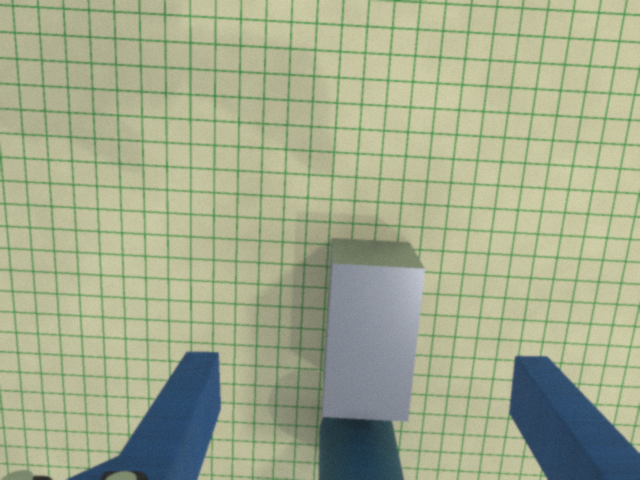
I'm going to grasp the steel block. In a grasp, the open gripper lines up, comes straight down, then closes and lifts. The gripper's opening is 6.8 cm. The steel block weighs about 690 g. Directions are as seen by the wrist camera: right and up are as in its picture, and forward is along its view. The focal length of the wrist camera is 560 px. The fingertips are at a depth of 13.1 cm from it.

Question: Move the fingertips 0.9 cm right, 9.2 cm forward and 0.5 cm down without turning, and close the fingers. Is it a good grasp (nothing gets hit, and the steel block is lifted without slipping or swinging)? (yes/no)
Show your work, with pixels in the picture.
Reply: Open fingertips: (284, 335) and (456, 337)
Their height above the table: 3.5 cm
Way in: clear.
The fingers overlap it by 0.4 cm from their tips.
Width at the pads: 3.4 cm
Once gripped, the pads press on it head-on.
Weight: about 690 g
Center of mass: (368, 325), 0.2 cm horizontally from the middle of where it's gripped
The pads can hold that.
Answer: yes

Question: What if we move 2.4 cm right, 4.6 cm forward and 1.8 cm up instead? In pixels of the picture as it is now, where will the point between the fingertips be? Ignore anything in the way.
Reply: (428, 288)

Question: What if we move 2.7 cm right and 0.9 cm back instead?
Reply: (495, 394)

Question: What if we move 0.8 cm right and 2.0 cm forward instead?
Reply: (390, 364)
